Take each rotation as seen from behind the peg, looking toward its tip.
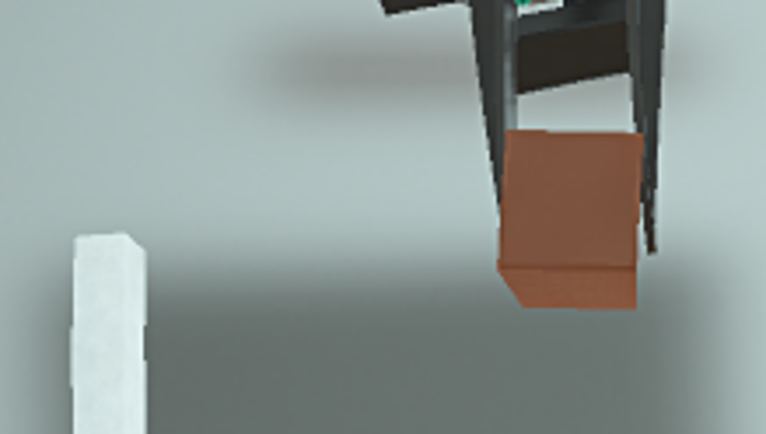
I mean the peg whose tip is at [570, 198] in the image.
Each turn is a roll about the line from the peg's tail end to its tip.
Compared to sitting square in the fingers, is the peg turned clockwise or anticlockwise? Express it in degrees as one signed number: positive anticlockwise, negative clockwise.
9
